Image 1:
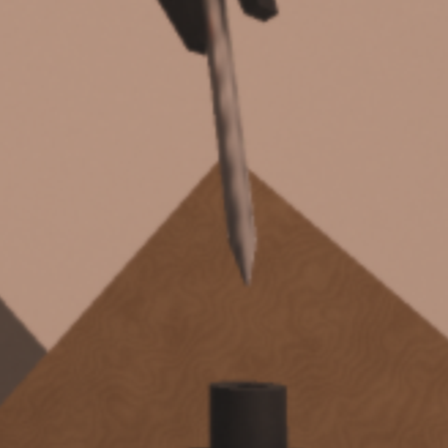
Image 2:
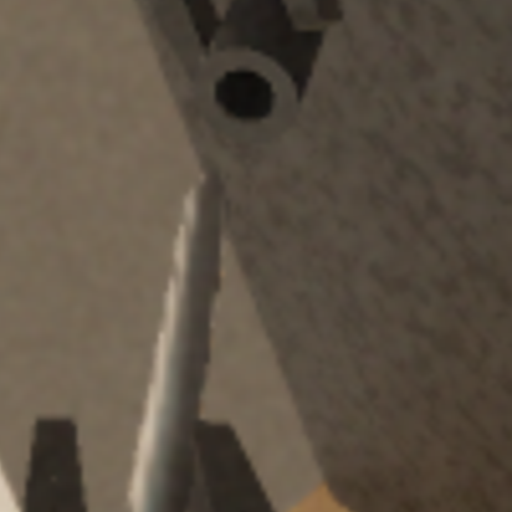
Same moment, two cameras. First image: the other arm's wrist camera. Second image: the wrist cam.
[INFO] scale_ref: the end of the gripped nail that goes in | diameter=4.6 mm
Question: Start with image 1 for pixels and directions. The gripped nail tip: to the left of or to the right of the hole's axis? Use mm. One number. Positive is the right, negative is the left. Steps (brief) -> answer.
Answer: Tip at (247,285), hole at (247,385)
Gap along the axis ≈ 15.1 mm
Pushed straight in, it lands at (249,385)
Its miss has a component of 2.2 px to the right
Scale that way ≈ 6.44 px/mm
Offset = 2.2 / 6.44 = 0.3 mm
=> 0.3

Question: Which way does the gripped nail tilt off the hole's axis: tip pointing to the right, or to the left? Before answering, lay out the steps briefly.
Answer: Tip at (247,285)
30 mm back along its center line: (226,106)
If it were straight, that would be at (243,102)
The difference has a component of 17.7 px to the left
At about 5.85 px/mm, that's 17.7 / 5.85 = 3.0 mm
Its back end leans asin(3.0 / 30) = 6° that way, so its tip points to the right
=> right

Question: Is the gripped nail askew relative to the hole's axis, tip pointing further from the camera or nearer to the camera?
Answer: nearer

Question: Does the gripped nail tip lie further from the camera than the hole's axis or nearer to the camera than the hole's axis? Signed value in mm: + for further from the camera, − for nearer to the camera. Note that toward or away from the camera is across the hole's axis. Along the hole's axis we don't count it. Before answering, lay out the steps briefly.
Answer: Image 1: tip at (247,285), hole at (247,385)
Image 2: tip at (214,167), hole at (245,96)
Let g be the gap along the axis, d the offset away from image 1's camera, and s the offset to the right in image 1
s ≈ 0.3 mm
In image 1 it looks 15.0 mm out along the axis: 1.0 g + 0.1 d = 15.0
In image 2 it looks -0.2 mm across the axis (right is positive): 0.71 d - 0.7 s = -0.2
Solving: g = 15.0 mm, d = 0.0 mm
=> 0.0
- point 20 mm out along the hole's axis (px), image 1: (244,253)
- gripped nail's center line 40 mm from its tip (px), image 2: (169,433)
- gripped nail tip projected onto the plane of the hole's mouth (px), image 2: (242,98)

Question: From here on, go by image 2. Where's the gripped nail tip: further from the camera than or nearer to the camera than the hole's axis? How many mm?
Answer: further, 0.3 mm
